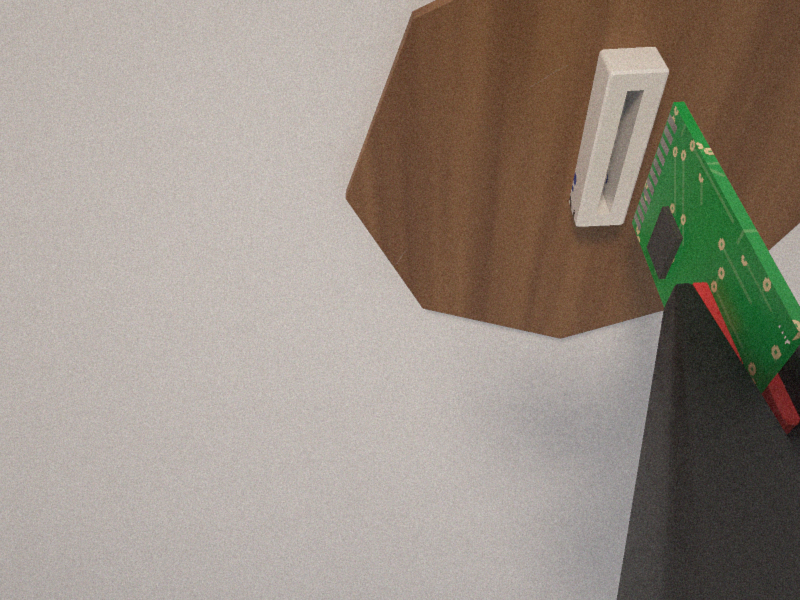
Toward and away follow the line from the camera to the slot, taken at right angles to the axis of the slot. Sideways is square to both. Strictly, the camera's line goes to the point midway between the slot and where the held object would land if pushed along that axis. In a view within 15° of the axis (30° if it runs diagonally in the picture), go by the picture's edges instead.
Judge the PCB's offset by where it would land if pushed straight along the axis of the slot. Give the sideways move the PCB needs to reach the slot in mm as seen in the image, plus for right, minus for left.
-4.8 mm
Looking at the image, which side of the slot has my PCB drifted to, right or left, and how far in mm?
Right, 4.8 mm
